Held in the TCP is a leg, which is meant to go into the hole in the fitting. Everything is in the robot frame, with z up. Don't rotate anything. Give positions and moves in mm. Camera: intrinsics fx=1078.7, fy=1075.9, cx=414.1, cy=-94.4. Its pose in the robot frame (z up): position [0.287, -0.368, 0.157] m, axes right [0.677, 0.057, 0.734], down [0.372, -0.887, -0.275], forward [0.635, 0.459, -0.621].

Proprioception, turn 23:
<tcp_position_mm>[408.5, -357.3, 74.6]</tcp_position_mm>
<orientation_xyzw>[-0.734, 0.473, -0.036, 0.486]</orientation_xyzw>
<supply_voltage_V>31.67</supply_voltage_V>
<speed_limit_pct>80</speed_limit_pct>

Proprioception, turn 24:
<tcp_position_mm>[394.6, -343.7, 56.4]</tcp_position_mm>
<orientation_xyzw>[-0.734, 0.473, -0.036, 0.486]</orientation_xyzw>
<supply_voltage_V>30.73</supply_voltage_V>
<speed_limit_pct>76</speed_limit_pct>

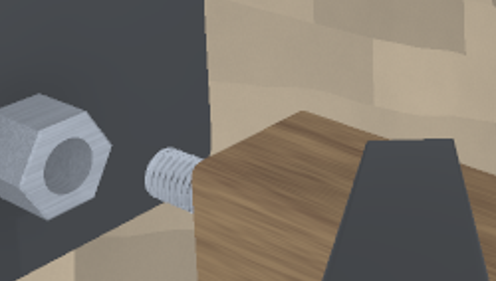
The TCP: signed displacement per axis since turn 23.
[-13.9, 13.6, -18.2]
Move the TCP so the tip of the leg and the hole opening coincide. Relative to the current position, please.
[-4.1, 2.7, -21.5]
